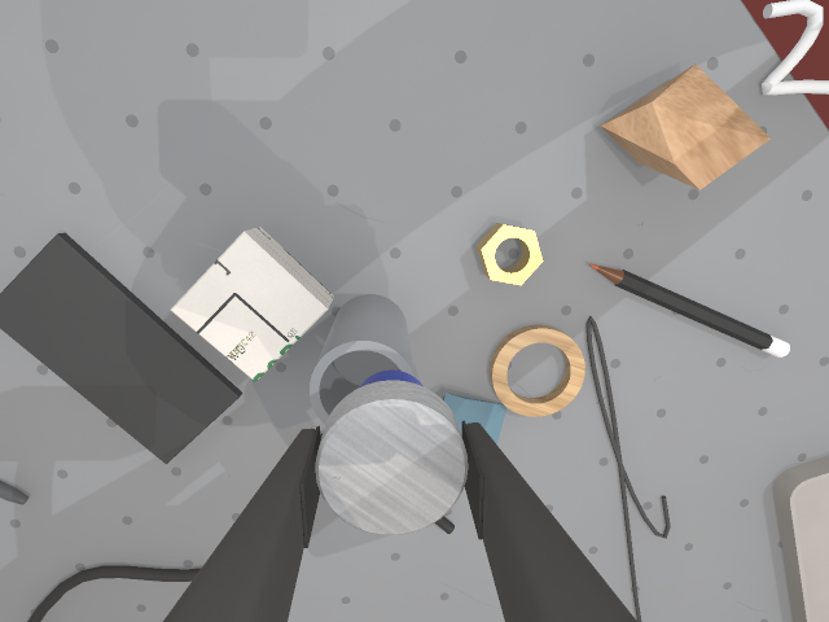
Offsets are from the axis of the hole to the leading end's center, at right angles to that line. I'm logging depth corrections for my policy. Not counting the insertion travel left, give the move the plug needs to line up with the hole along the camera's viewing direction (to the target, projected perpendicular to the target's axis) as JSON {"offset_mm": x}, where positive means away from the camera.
{"offset_mm": -4.8}
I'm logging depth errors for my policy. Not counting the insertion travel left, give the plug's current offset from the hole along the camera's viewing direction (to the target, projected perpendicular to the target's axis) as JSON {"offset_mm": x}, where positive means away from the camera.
{"offset_mm": 4.8}
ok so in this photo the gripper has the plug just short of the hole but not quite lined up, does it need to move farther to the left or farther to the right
farther to the left
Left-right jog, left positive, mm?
10.0 mm
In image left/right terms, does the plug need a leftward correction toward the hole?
Yes
